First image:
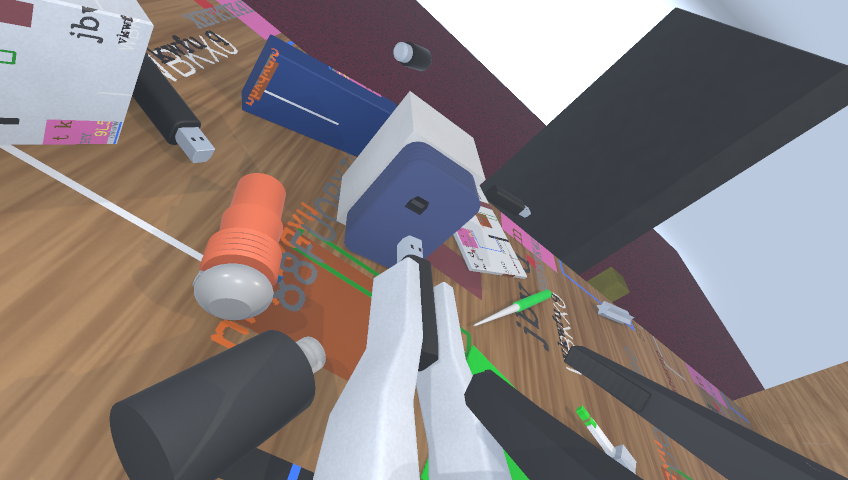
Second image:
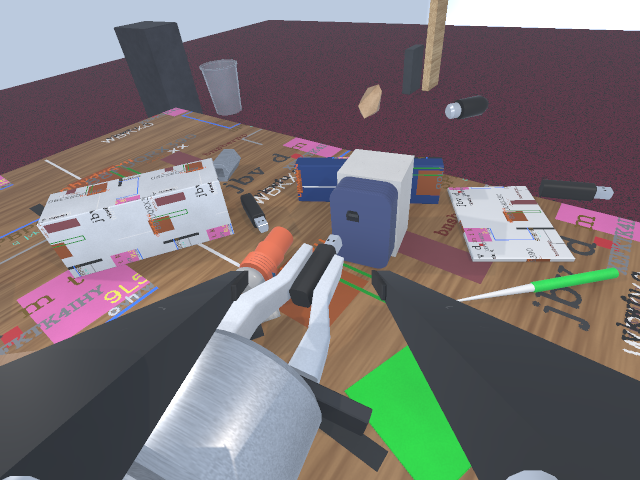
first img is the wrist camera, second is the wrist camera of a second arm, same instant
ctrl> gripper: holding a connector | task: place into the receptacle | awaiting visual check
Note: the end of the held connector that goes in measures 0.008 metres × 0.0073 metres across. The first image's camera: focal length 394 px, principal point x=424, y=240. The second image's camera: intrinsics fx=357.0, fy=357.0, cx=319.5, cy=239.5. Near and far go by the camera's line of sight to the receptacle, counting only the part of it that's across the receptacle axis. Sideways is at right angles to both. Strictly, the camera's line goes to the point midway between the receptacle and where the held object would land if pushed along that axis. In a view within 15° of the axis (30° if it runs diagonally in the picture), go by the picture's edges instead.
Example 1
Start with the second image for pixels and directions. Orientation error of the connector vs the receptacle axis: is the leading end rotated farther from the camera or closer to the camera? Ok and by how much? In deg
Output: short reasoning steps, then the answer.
Leading end at x=335, y=239
30 mm back along its center line: x=315, y=273
If it were straight, that would be at x=315, y=272
The difference has a component of 0.5 px farther from the camera
At about 1.15 px/mm, that's 0.5 / 1.15 = 0.4 mm
Its back end leans asin(0.4 / 30) = 1° that way, so its leading end points closer to the camera
=> Closer, 1°
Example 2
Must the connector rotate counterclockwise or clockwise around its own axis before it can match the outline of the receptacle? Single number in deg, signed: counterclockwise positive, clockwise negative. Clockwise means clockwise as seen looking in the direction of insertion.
-6
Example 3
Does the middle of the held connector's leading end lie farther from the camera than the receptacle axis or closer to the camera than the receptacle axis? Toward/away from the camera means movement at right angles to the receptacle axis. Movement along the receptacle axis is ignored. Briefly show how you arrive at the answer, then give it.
The second image: leading end at x=335, y=239, receptacle at x=352, y=216
The first image: leading end at x=410, y=242, receptacle at x=417, y=205
Let g be the gap along the axis, d the offset away from the second image's camera, and s the offset to the right in the second image
s ≈ -1.4 mm
In the second image it looks 17.2 mm out along the axis: 0.65 g + 0.76 d = 17.2
In the first image it looks -4.2 mm across the axis (right is positive): -0.93 d + 0.36 s = -4.2
Solving: g = 21.8 mm, d = 4.0 mm
=> Farther
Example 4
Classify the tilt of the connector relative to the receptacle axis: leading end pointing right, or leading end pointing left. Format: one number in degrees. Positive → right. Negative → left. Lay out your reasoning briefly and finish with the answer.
Leading end at x=335, y=239
30 mm back along its center line: x=315, y=273
If it were straight, that would be at x=315, y=272
The difference has a component of 0.4 px right
At about 1.83 px/mm, that's 0.4 / 1.83 = 0.2 mm
Its back end leans asin(0.2 / 30) = 0° that way
=> 0
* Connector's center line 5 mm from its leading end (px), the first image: x=410, y=252
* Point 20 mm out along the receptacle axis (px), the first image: x=420, y=238
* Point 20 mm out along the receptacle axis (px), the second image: x=341, y=234
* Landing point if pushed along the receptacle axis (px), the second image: x=348, y=219
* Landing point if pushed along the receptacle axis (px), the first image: x=408, y=206
